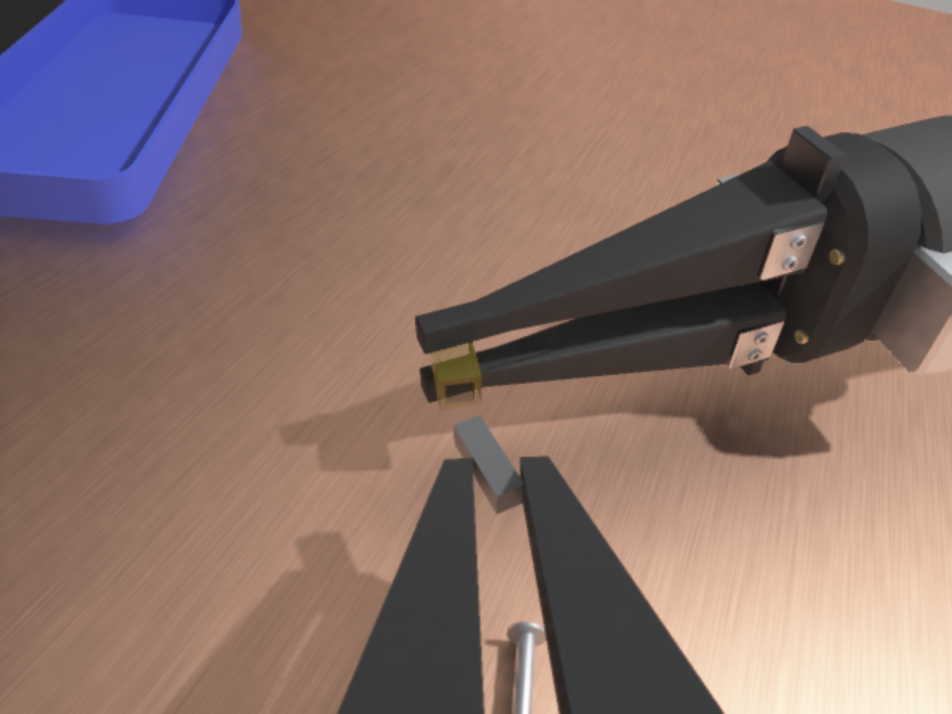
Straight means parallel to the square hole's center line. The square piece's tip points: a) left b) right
a

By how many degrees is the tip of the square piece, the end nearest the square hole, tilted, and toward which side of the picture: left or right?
16° to the left

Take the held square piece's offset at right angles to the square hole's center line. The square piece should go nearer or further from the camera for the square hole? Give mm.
Further, 13.4 mm.

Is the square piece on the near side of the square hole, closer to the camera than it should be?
Yes
